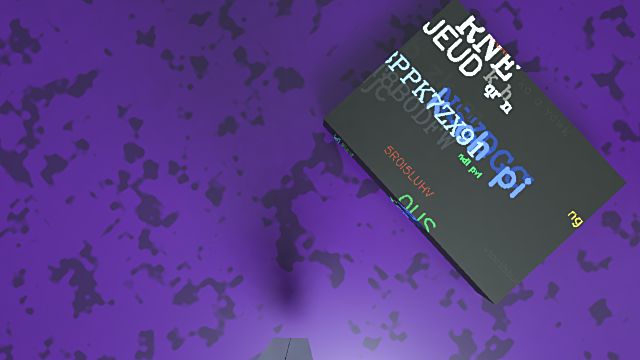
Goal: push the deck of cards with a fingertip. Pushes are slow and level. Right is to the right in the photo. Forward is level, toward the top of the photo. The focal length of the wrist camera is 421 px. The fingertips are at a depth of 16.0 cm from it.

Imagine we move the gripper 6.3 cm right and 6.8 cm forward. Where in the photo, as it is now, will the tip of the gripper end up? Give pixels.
(455, 167)

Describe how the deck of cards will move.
It slides along with almost no turn.
